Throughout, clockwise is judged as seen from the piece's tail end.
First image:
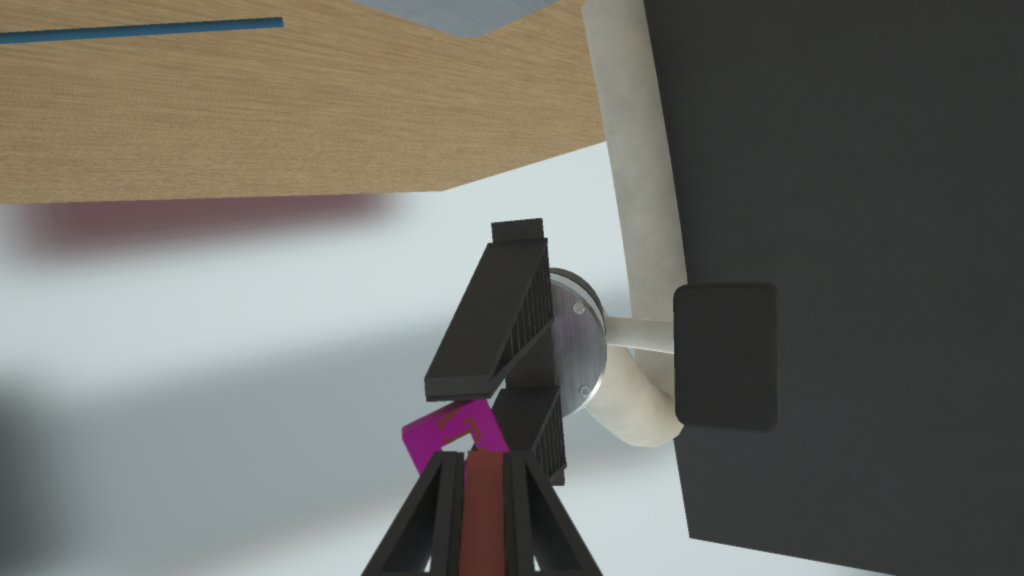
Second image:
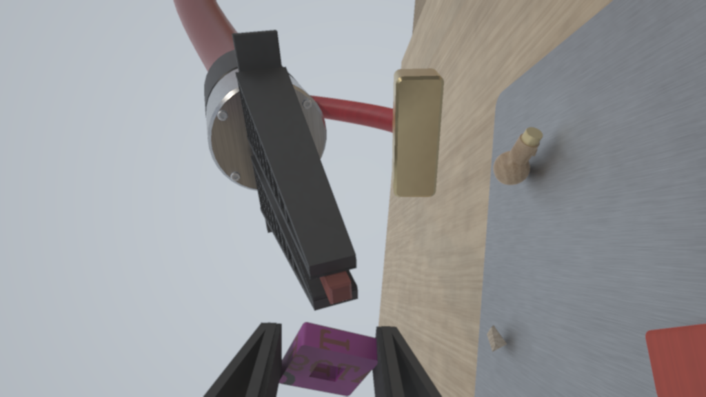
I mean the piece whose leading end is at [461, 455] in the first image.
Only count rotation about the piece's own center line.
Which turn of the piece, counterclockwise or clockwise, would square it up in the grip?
Counterclockwise
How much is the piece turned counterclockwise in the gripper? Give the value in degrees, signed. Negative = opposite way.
-19.0
